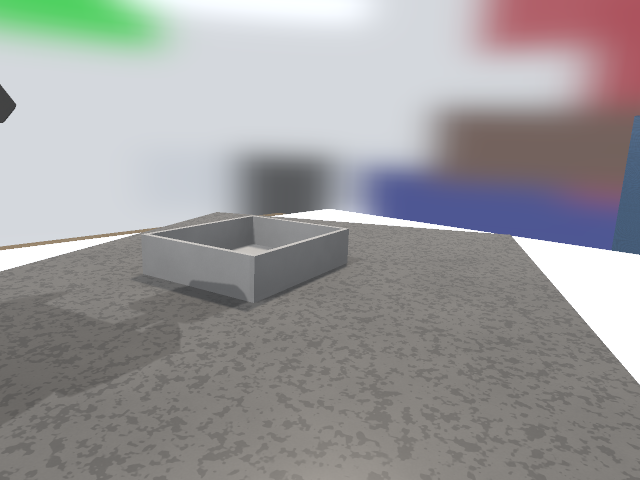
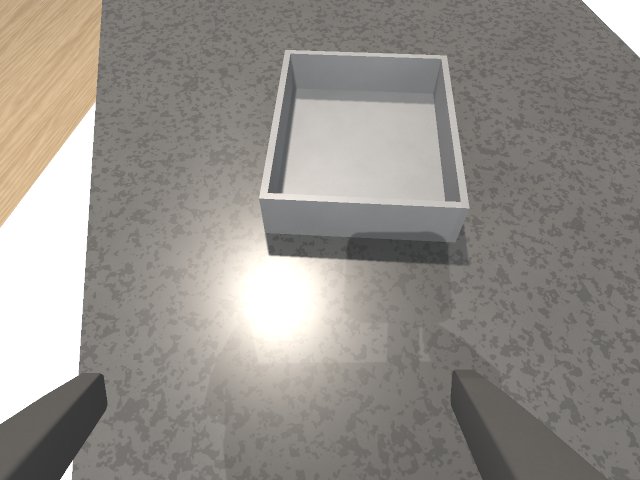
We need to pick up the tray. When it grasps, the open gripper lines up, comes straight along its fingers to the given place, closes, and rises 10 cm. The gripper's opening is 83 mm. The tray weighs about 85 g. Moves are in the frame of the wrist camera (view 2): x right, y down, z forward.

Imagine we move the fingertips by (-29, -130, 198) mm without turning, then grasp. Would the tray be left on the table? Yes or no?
No

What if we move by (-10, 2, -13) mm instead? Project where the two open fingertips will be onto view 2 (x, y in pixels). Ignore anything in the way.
(27, 418) and (419, 414)

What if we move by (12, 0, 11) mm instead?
(169, 375) and (483, 372)

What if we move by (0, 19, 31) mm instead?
(151, 419) and (423, 417)

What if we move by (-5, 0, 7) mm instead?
(99, 380) and (424, 377)

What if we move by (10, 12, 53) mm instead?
(202, 375) and (437, 372)

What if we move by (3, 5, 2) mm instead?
(120, 407) and (460, 403)

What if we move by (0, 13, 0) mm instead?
(105, 442) and (451, 439)

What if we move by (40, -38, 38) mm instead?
(285, 232) and (543, 230)
